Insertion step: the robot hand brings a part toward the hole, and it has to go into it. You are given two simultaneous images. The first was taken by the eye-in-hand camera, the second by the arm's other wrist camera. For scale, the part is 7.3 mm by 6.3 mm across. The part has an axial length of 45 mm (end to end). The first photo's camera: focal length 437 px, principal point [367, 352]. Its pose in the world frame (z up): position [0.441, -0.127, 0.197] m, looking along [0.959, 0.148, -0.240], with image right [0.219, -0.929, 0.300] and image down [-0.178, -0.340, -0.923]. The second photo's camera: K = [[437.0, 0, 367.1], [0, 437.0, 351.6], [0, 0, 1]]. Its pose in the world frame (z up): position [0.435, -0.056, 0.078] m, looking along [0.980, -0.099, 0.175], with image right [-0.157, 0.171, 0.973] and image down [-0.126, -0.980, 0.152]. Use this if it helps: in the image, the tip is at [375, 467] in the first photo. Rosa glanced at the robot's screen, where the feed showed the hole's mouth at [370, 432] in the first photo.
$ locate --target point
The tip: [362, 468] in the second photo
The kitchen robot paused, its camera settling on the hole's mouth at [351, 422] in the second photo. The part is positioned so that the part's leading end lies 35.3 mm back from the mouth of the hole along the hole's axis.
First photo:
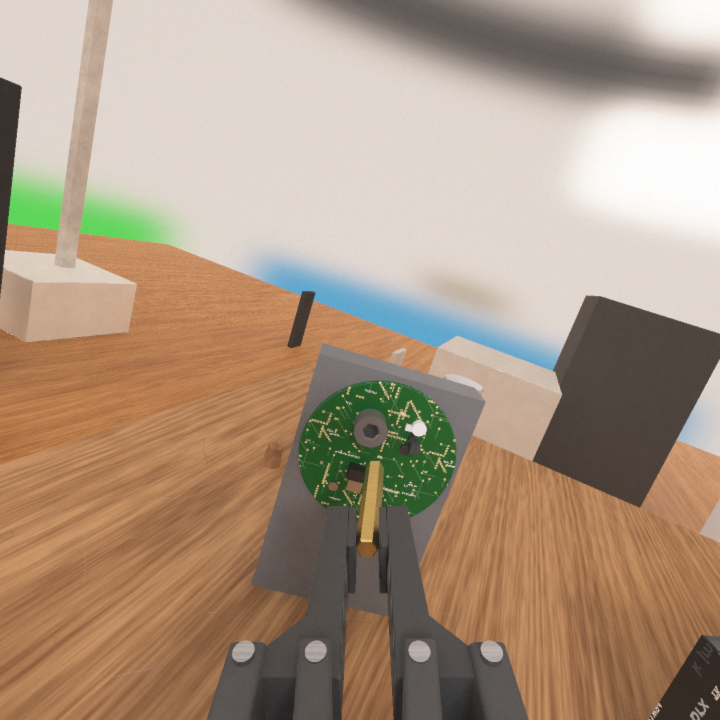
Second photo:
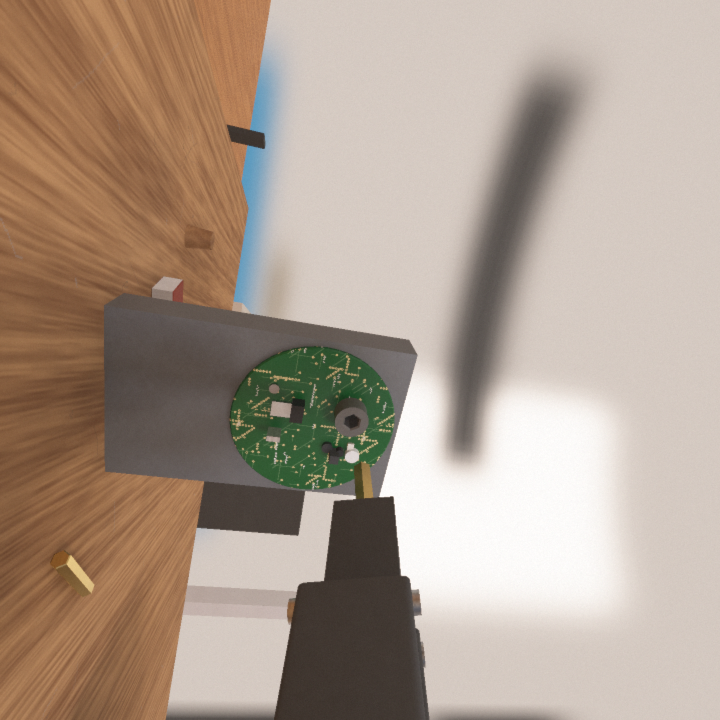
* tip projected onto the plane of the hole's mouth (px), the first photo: [371, 429]
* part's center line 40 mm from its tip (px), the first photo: [367, 537]
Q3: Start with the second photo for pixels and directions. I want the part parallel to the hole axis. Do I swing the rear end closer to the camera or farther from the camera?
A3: farther
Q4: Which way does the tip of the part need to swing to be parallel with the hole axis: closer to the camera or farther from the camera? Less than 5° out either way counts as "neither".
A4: closer
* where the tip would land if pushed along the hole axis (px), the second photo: [355, 422]
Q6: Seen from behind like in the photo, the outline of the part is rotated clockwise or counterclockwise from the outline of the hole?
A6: counterclockwise
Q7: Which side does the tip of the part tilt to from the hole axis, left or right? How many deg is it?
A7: right, 2.0°
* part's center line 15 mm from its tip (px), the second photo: [363, 490]
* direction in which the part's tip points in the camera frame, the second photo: [-0.06, -0.28, 0.96]
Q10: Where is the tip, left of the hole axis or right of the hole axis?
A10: right
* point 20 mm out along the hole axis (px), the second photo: [355, 446]
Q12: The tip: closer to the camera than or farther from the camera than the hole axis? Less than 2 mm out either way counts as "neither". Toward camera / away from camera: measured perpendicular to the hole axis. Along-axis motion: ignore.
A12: neither
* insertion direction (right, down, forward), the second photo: [-0.11, -0.38, 0.92]
